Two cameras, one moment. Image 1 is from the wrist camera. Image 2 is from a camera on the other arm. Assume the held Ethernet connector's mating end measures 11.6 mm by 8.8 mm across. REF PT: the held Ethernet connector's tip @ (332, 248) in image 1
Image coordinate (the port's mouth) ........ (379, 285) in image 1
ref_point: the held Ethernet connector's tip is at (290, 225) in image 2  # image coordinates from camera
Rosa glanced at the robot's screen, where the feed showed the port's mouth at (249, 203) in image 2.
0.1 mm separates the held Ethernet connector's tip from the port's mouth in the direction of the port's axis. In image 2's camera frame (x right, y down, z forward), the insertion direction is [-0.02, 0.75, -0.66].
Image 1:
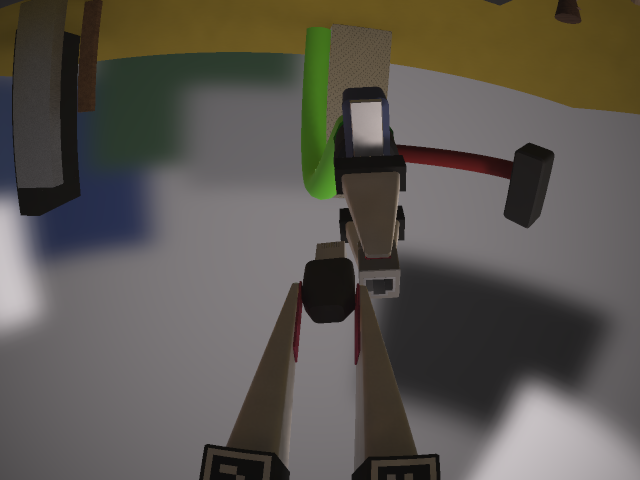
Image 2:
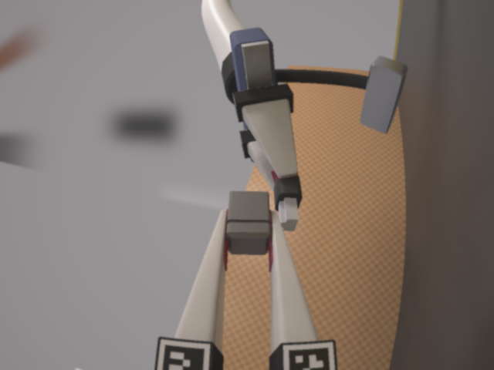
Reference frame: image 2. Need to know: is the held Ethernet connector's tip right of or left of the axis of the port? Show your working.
Tip at (290, 225), port at (249, 203)
Gap along the axis ≈ 0.1 mm
Pushed straight in, it lands at (290, 225)
Its miss has a component of 40.3 px right
Scale that way ≈ 1.95 px/mm
Offset = 40.3 / 1.95 = 20.7 mm
Answer: right
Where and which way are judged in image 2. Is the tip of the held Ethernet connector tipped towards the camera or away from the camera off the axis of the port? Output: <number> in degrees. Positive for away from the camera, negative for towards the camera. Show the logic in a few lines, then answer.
Tip at (290, 225)
30 mm back along its center line: (286, 184)
If it were straight, that would be at (286, 184)
The difference has a component of 0.0 px towards the camera
At about 1.08 px/mm, that's 0.0 / 1.08 = 0.0 mm
Its rear end leans asin(0.0 / 30) = 0° that way
Answer: 0
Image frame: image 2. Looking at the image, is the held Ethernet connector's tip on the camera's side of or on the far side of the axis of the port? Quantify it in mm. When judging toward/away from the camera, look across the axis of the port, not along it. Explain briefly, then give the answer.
Image 2: tip at (290, 225), port at (249, 203)
Image 1: tip at (332, 248), port at (379, 285)
Let g be the gap along the axis, d the offset away from image 2's camera, and s the offset to the right in image 2
s ≈ 20.6 mm
In image 2 it looks -12.0 mm out along the axis: 0.79 g - 0.61 d + 0.06 s = -12.0
In image 1 it looks -18.4 mm across the axis (right is positive): -0.99 d + 0.16 s = -18.4
Solving: g = 0.2 mm, d = 21.9 mm
Answer: far side, 21.9 mm
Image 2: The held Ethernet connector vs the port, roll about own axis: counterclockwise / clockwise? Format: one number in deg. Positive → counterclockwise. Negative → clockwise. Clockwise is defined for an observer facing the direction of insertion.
+4
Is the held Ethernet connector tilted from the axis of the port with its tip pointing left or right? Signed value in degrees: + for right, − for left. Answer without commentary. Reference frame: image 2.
0
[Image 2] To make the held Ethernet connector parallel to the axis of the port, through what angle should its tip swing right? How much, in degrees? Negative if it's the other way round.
0
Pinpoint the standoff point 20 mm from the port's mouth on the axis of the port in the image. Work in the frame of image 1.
(382, 318)
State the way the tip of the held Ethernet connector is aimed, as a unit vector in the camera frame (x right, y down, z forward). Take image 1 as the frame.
[0.07, -0.60, 0.80]
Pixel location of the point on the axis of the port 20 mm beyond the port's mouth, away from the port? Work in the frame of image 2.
(249, 173)
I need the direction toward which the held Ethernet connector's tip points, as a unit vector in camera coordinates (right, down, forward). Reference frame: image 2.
[-0.02, 0.75, -0.66]
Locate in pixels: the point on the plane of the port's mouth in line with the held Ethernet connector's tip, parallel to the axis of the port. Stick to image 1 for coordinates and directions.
(332, 247)
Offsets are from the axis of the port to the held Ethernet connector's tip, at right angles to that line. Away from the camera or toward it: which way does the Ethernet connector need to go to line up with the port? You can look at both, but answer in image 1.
away
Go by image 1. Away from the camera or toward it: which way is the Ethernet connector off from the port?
toward
